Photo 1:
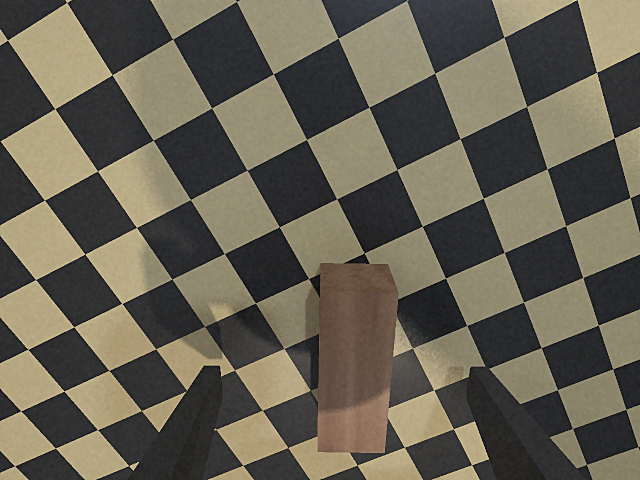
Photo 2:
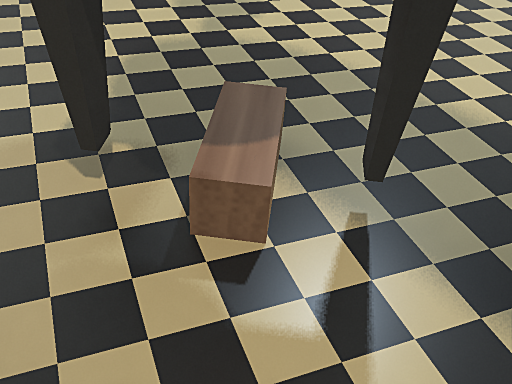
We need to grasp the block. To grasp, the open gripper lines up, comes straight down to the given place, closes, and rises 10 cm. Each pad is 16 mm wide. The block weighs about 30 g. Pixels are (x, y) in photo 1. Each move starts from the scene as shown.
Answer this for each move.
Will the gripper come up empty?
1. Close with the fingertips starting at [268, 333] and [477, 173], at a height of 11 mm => Yes
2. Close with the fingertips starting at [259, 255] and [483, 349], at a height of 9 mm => No
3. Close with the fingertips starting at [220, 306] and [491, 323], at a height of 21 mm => No
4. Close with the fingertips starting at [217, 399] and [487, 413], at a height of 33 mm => Yes
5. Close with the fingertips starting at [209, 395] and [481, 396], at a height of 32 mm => Yes
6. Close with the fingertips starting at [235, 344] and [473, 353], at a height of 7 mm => No
